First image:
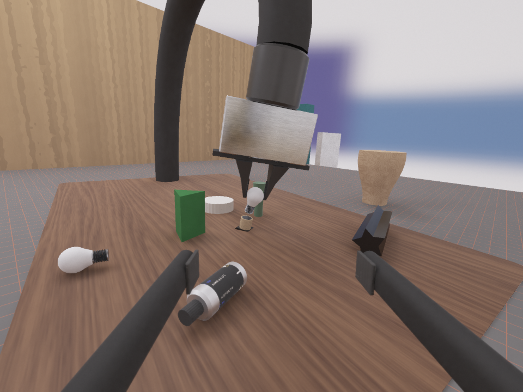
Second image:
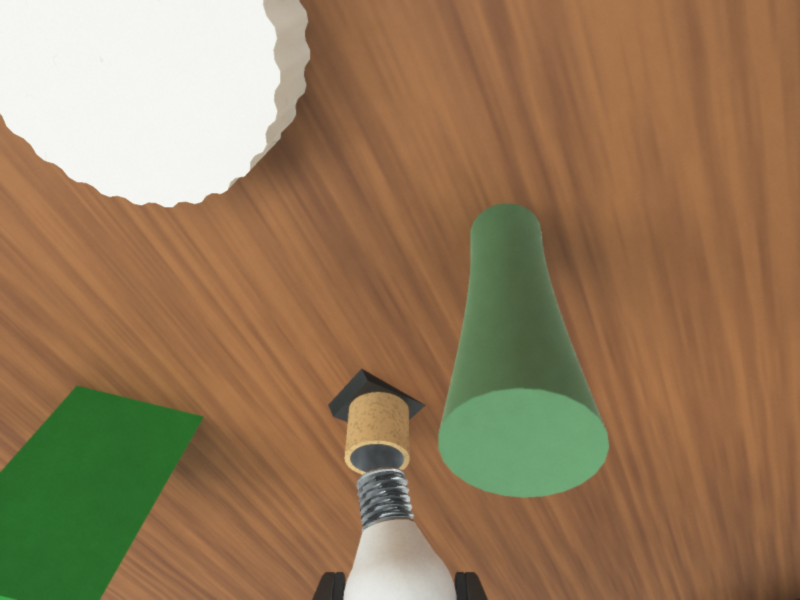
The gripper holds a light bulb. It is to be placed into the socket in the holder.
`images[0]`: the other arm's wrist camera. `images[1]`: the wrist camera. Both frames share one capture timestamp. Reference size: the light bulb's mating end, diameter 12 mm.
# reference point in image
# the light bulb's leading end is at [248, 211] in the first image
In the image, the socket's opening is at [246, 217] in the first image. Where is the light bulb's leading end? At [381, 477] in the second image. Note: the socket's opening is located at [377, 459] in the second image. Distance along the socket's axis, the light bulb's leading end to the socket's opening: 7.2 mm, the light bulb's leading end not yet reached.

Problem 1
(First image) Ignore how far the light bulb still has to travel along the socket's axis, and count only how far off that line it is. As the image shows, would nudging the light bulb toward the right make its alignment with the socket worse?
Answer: Yes
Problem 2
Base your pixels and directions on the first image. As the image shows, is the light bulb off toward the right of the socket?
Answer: Yes
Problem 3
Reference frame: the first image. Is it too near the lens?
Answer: No
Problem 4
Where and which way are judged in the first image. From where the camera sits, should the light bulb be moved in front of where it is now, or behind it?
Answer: in front
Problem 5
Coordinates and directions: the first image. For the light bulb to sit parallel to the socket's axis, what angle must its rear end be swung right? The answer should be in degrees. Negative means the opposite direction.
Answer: -11
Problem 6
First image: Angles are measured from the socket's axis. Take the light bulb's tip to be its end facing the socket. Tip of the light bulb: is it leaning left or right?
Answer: Left.
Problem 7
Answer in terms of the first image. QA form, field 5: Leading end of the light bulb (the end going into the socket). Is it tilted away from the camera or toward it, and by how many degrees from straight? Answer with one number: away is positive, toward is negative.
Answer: 5°
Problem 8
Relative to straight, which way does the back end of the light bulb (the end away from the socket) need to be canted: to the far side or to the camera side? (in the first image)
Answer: Far side
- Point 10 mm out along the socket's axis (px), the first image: [248, 211]
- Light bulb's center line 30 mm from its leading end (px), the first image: [256, 193]
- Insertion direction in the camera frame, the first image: [-0.18, 0.94, 0.29]
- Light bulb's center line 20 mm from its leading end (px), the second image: [395, 569]
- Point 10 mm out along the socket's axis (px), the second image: [375, 497]
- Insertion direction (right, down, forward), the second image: [0.00, -0.65, 0.76]
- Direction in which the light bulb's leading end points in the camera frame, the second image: [-0.17, -0.73, 0.66]
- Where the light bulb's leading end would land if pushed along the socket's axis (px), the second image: [382, 450]
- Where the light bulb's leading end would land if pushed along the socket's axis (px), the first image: [247, 216]
